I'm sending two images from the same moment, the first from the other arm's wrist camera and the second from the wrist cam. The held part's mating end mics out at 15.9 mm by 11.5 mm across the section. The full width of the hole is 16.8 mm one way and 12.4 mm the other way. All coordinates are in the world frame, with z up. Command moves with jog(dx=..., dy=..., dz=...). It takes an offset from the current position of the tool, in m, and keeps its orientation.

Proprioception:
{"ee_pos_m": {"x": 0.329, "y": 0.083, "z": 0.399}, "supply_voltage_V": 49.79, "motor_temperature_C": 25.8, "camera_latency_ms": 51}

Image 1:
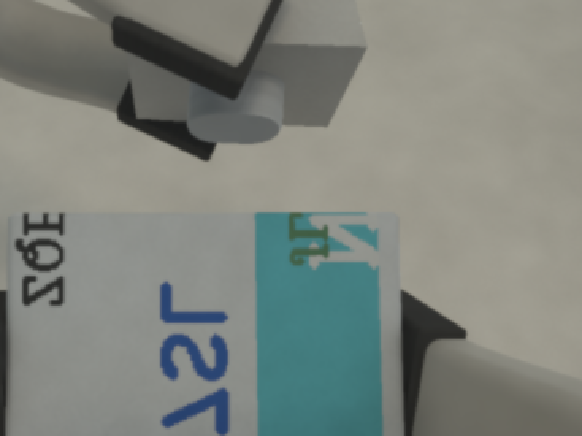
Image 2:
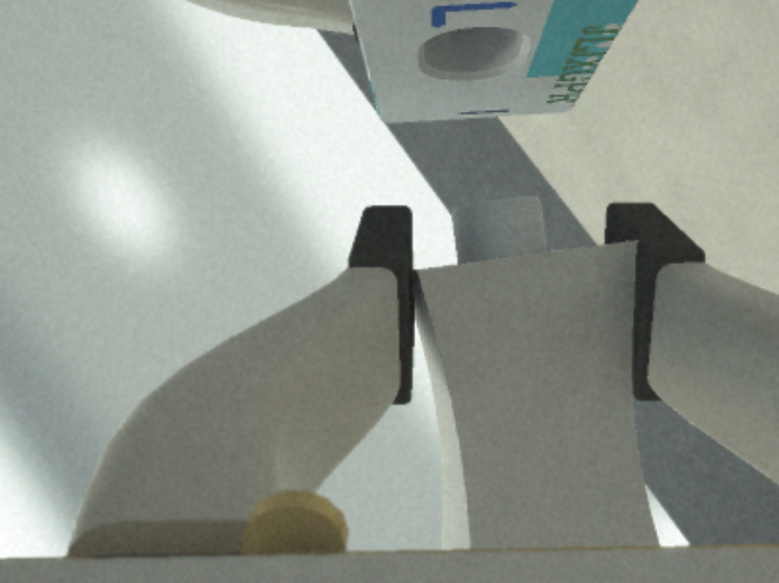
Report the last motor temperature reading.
25.8 C

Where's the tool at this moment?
{"x": 0.329, "y": 0.083, "z": 0.399}

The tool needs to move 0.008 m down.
jog(dx=0.000, dy=0.000, dz=-0.008)
